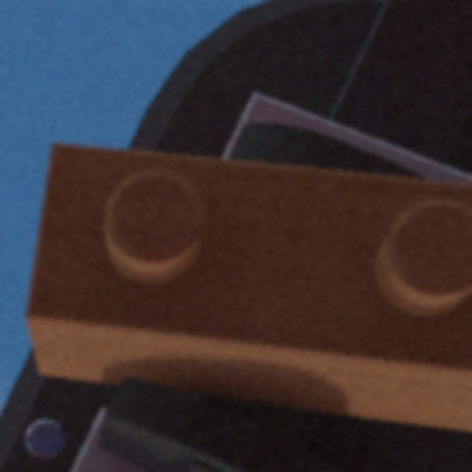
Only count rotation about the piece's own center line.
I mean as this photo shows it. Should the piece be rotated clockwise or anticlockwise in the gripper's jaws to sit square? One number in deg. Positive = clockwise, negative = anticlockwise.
+17
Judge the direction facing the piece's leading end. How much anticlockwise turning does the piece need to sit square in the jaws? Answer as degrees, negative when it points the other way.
-17
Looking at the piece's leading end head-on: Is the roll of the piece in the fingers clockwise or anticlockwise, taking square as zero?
Anticlockwise
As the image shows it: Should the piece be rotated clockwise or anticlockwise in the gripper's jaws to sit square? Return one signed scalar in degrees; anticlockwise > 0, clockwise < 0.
-17
